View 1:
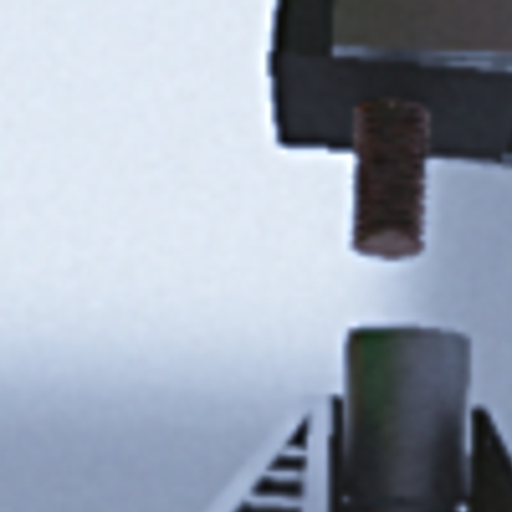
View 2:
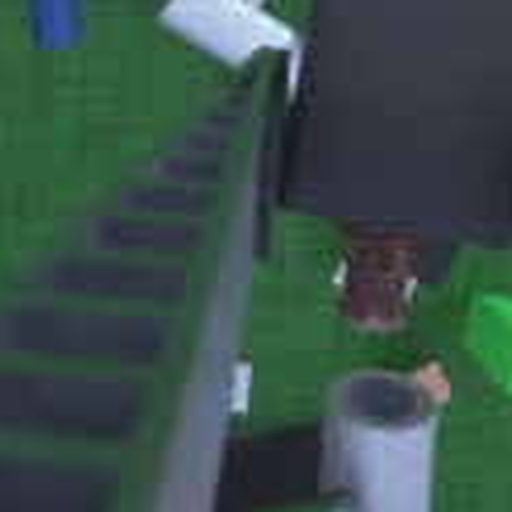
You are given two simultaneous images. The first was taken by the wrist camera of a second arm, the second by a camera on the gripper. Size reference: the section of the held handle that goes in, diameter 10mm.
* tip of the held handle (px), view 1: [386, 249]
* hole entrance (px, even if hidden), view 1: [407, 335]
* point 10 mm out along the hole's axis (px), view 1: [410, 258]
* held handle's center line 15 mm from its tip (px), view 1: [391, 140]
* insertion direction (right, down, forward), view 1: [-0.08, 0.95, -0.30]
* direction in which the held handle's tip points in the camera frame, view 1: [-0.09, 0.92, -0.39]
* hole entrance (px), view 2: [380, 398]
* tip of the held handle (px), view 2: [369, 314]
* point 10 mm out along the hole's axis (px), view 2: [384, 329]
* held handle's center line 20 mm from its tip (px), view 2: [391, 180]
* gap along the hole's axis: 10 mm
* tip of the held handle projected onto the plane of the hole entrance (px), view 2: [365, 384]
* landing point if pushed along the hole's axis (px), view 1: [383, 331]

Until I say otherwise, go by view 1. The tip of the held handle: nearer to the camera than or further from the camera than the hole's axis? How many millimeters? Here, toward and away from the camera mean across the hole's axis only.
nearer, 2 mm

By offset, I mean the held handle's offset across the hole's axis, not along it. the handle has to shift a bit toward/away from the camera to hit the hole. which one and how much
away, 2 mm

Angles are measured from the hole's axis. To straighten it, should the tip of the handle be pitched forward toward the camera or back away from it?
The tip should be pitched back away from the camera.

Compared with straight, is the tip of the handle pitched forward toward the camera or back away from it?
The tip is pitched forward toward the camera.

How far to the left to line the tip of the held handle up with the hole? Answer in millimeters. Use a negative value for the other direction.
-3

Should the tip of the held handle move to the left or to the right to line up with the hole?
right
